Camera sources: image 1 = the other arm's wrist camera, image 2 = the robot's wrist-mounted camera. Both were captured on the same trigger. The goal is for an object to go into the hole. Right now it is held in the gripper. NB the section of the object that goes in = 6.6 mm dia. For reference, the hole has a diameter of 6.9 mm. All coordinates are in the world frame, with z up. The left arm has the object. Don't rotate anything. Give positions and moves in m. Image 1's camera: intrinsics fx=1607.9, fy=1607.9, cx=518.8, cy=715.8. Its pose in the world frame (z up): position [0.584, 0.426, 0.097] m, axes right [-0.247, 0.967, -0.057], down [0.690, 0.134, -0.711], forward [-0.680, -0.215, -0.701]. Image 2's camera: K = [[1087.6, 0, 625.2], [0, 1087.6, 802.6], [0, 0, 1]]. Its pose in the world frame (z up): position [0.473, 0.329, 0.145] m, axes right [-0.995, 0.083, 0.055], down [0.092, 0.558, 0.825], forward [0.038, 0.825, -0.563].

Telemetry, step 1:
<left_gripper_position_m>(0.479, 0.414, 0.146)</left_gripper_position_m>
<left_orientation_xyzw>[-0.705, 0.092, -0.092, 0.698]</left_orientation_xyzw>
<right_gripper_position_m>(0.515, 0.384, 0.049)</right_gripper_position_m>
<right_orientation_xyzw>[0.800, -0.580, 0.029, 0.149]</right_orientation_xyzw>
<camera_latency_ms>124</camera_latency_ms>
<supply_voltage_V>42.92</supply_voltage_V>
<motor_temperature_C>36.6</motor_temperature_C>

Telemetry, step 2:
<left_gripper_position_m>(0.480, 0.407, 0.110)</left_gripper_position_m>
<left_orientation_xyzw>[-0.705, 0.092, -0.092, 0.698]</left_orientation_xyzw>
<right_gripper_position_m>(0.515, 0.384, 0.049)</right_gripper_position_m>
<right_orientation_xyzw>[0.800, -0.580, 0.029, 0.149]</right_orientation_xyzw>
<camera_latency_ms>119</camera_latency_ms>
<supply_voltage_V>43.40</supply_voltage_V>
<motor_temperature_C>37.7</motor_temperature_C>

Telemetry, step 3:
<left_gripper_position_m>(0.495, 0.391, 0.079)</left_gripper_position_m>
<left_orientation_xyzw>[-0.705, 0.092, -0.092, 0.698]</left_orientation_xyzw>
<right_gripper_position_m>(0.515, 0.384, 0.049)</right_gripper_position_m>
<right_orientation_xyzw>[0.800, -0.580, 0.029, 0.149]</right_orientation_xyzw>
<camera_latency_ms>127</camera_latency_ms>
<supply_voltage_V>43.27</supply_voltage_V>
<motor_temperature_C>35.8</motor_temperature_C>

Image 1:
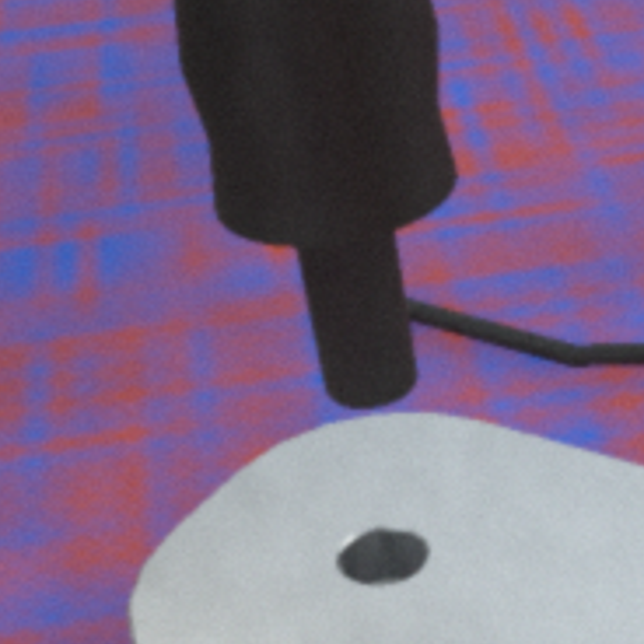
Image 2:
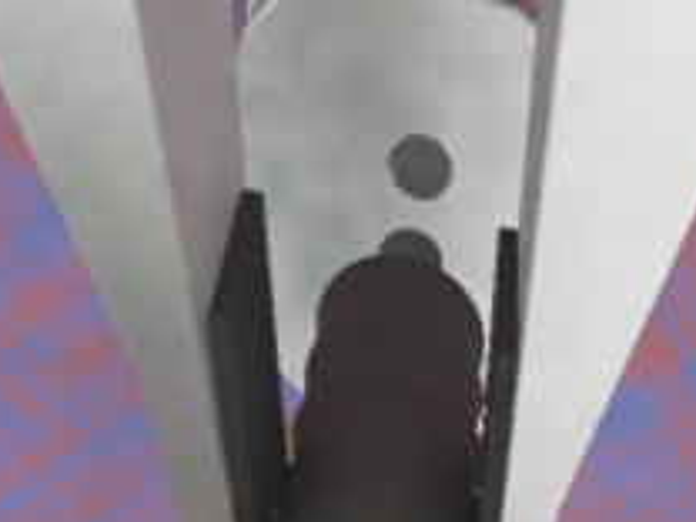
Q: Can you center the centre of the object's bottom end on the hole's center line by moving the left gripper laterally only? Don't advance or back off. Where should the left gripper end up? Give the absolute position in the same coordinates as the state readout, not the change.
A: (0.495, 0.390, 0.079)
